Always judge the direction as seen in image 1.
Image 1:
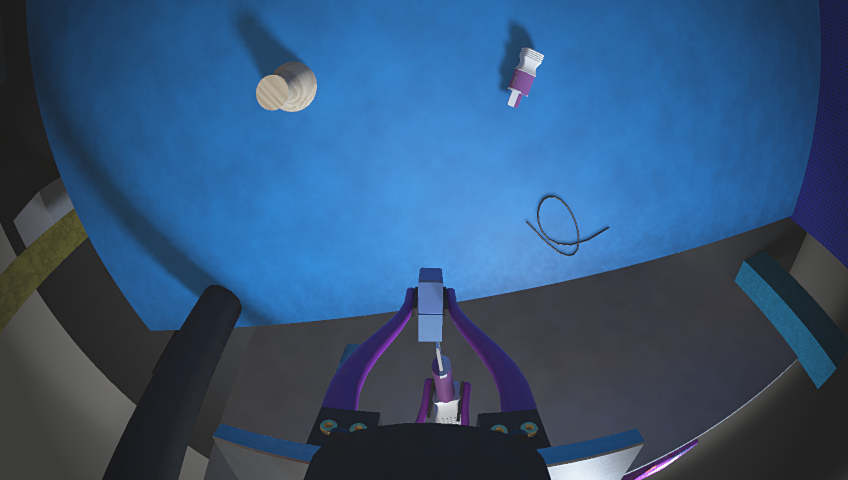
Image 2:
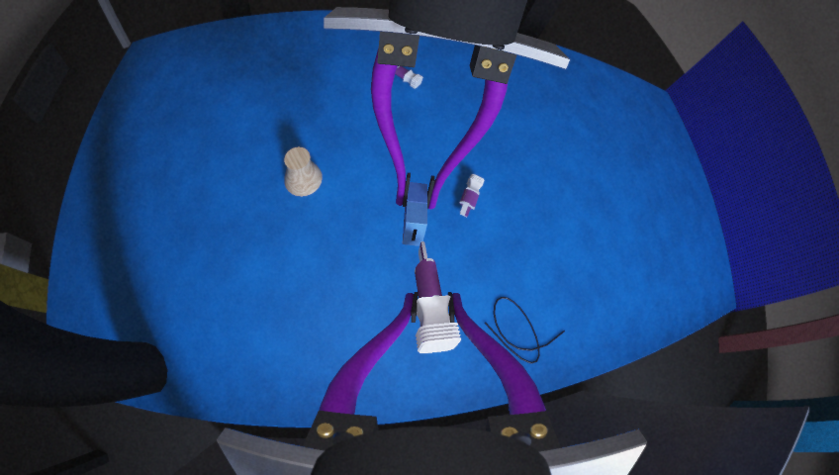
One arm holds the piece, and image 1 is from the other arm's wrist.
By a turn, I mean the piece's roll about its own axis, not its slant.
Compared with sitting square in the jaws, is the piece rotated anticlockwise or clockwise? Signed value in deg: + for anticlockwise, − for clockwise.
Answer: 11

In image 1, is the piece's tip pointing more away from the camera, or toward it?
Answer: toward

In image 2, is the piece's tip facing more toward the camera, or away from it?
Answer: away
